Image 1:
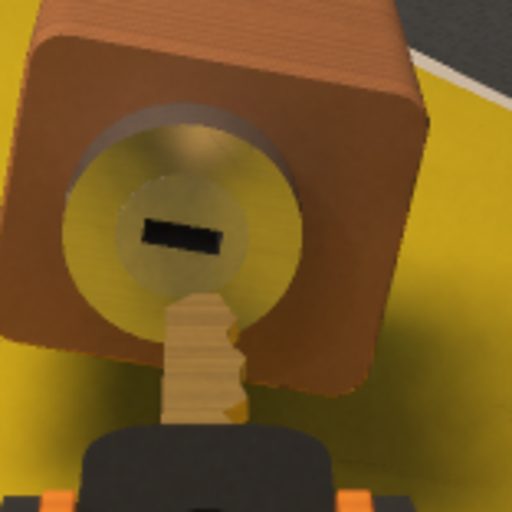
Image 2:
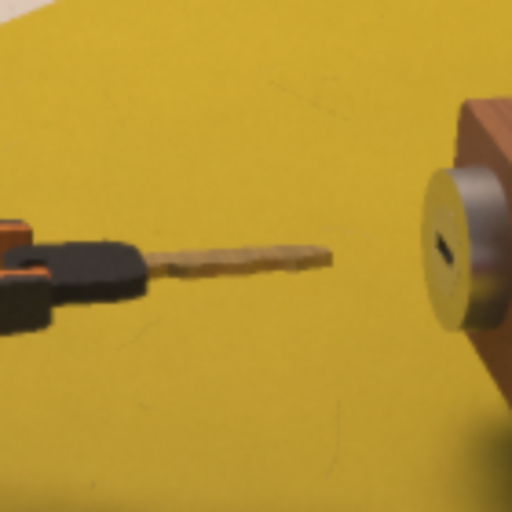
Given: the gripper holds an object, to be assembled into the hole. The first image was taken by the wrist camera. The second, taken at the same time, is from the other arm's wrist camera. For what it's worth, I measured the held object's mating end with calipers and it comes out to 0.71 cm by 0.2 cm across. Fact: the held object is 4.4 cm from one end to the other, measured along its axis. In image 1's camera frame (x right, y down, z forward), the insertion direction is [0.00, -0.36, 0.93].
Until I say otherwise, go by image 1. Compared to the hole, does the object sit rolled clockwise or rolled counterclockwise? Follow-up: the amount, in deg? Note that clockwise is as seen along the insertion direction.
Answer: 11 degrees counterclockwise
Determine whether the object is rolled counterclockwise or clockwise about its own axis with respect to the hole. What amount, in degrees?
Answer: 11 degrees counterclockwise
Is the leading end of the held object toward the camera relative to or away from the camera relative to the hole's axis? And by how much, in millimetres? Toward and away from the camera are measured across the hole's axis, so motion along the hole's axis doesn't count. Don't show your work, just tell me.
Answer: 1 mm toward
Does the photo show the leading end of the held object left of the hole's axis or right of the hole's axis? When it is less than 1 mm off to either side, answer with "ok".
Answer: right
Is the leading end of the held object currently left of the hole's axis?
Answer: no
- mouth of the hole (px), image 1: [182, 236]
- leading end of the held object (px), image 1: [206, 303]
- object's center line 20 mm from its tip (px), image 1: [206, 406]
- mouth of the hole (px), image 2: [444, 250]
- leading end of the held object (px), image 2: [330, 257]
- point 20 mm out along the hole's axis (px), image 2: [307, 259]
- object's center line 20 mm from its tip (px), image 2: [187, 265]
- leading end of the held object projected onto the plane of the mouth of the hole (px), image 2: [450, 249]
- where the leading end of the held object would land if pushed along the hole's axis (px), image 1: [206, 228]
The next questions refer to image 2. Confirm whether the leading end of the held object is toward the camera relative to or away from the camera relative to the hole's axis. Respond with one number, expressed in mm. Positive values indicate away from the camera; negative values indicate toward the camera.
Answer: -3
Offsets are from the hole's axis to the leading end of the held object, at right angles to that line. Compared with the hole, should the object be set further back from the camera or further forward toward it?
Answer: Further back
